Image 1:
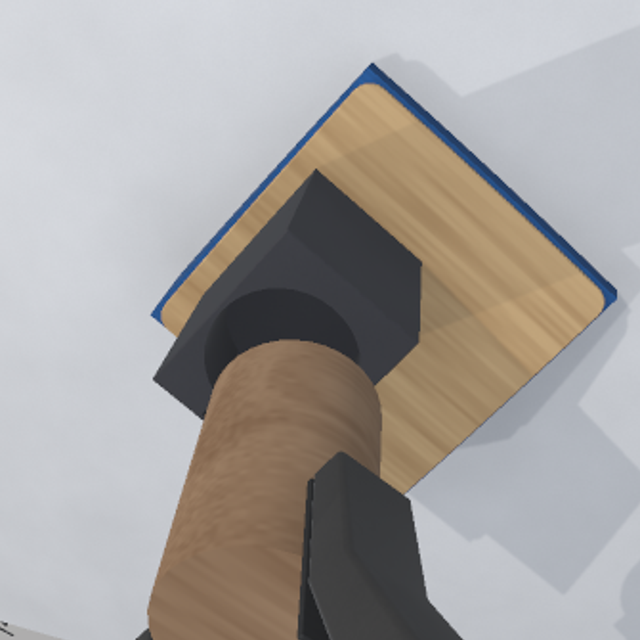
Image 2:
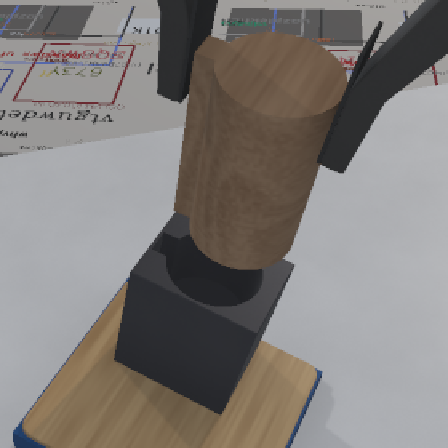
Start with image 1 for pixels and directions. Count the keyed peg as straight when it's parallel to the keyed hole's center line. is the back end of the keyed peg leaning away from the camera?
yes
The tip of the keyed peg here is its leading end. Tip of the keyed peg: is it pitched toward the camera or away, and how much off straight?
Toward, 5°
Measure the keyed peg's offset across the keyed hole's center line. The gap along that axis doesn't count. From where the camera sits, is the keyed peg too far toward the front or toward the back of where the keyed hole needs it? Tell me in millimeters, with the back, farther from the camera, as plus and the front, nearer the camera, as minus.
-3.1 mm
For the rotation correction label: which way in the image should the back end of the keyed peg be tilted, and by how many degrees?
Left, 3°
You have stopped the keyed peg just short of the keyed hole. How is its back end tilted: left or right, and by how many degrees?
Right, 3°
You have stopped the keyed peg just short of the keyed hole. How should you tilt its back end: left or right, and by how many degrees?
Left, 3°
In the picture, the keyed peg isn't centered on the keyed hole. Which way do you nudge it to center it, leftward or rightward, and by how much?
Leftward, 6.4 mm
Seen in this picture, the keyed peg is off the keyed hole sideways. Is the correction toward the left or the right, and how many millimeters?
Toward the left, 6.4 mm
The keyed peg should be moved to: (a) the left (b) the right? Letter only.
a
